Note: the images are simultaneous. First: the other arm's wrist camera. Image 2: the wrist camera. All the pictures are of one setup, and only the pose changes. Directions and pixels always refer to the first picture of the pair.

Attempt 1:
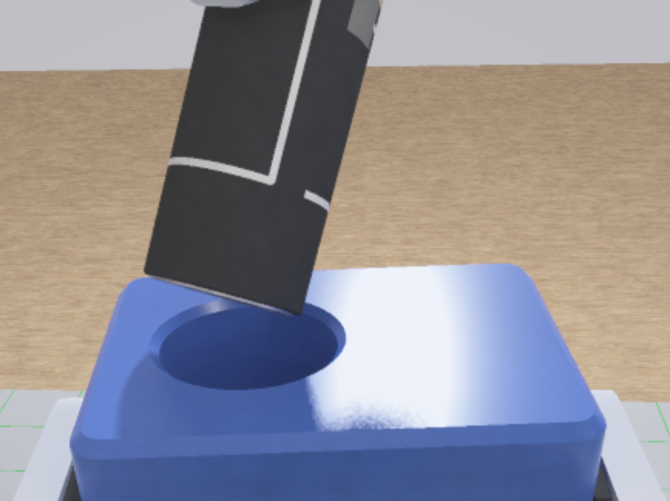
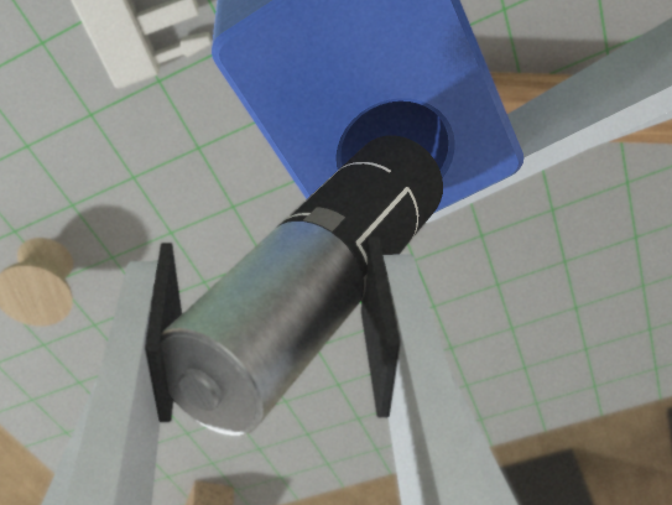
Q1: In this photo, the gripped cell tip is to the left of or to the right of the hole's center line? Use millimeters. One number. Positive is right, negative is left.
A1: -1.9
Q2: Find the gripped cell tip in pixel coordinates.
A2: [222, 297]
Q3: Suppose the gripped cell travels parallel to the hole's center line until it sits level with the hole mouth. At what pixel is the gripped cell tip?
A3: [225, 334]

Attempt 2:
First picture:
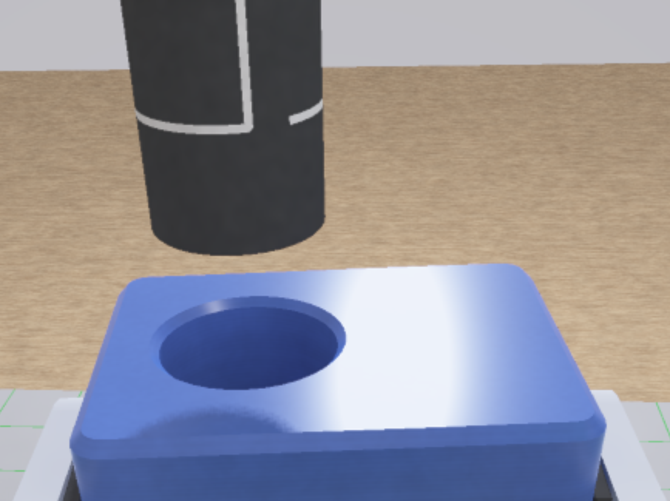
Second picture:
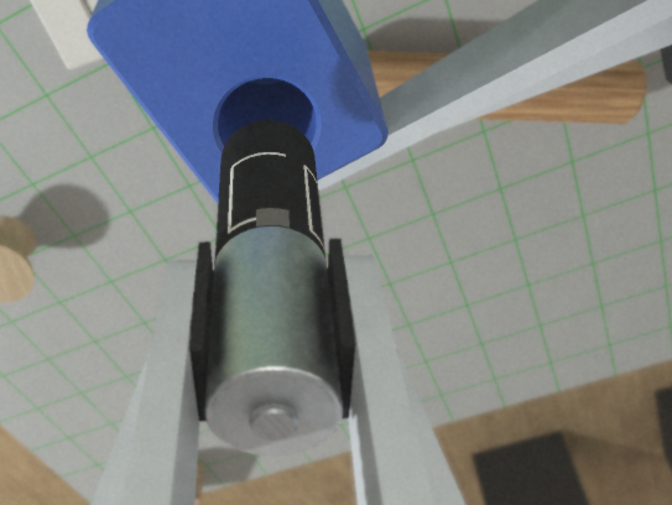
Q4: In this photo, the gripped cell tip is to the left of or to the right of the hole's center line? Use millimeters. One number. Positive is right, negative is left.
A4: 0.0
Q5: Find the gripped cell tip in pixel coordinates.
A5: [239, 224]
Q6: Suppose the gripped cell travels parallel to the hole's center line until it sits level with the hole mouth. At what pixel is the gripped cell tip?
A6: [248, 339]

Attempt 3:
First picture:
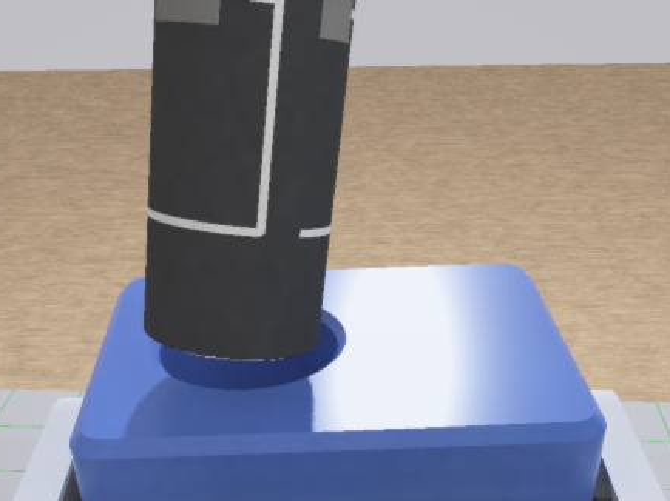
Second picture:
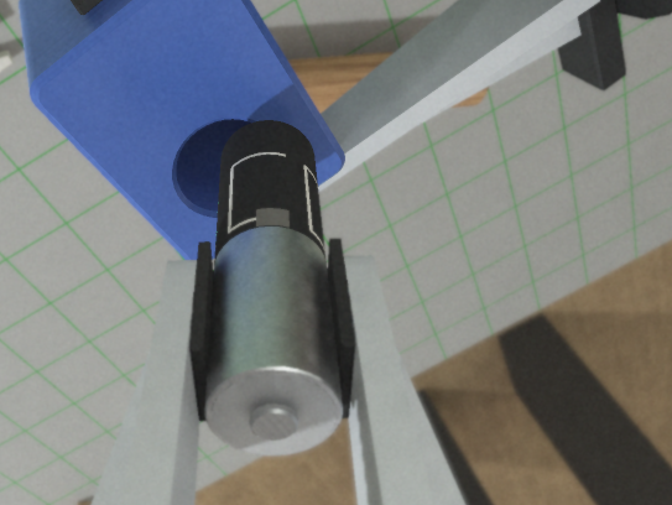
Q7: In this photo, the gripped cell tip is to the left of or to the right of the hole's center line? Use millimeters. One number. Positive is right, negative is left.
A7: -1.4
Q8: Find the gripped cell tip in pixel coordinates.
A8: [231, 337]
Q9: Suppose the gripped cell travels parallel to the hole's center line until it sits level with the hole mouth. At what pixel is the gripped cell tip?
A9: [234, 372]

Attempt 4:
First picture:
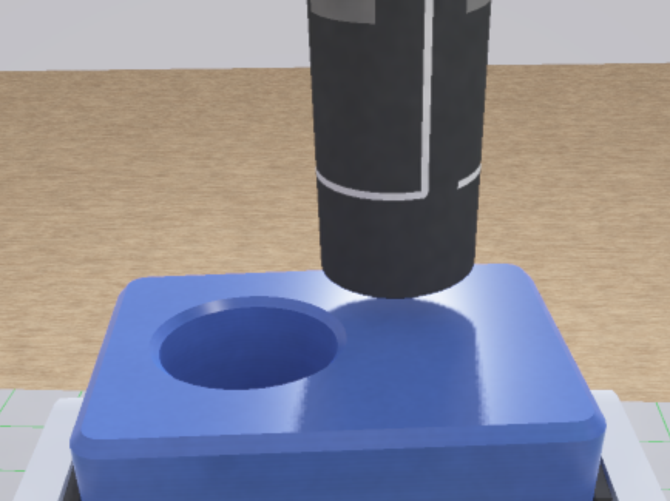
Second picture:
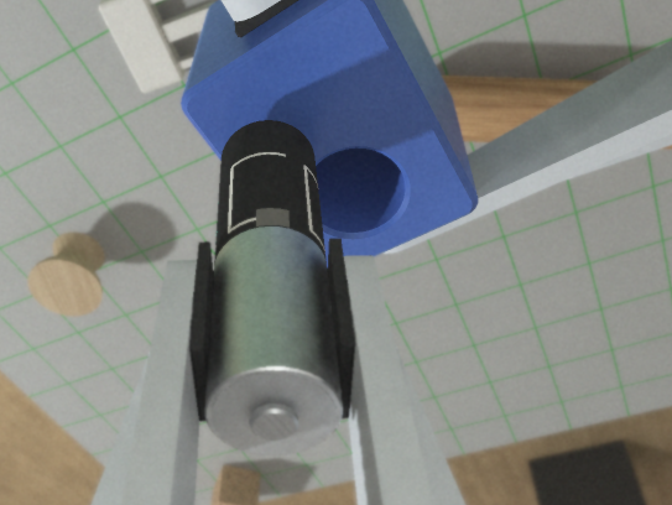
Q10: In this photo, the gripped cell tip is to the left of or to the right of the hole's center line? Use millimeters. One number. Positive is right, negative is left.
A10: 13.8
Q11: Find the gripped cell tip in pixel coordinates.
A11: [397, 264]
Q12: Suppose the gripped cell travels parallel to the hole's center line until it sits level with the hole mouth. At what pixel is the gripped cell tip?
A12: [396, 297]
